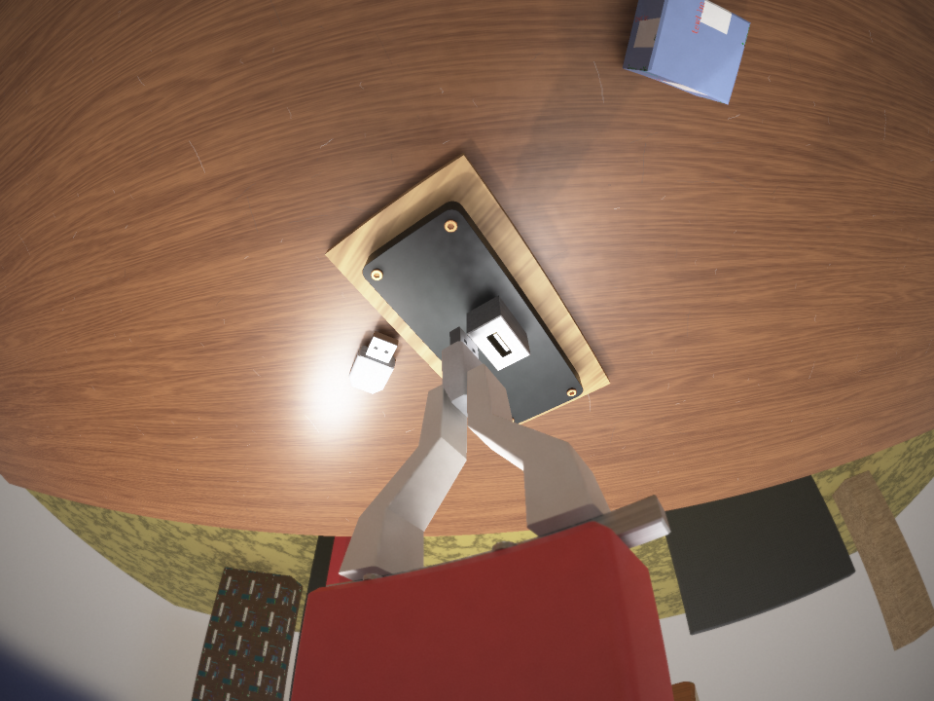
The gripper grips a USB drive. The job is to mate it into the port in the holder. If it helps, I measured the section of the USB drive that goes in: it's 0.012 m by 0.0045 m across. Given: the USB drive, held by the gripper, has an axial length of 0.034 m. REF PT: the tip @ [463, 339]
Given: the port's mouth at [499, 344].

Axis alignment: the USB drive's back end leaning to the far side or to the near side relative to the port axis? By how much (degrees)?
Far side, 2°
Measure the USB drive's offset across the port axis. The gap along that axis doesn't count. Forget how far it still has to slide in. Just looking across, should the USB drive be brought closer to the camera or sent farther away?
farther away
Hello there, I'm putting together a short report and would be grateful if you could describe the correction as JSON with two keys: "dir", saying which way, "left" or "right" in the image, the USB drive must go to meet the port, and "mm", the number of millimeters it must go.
{"dir": "right", "mm": 13.3}
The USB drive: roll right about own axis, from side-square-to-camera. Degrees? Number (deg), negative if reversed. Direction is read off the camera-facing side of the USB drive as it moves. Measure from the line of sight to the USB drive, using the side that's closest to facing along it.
-31
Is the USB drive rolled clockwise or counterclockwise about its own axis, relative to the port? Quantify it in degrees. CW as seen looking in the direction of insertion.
0°
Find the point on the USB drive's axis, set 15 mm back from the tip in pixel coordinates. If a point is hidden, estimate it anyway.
[465, 366]
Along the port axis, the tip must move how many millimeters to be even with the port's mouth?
3.5 mm
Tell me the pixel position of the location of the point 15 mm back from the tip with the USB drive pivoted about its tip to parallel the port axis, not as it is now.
[463, 366]
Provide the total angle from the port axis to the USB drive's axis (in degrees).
4°
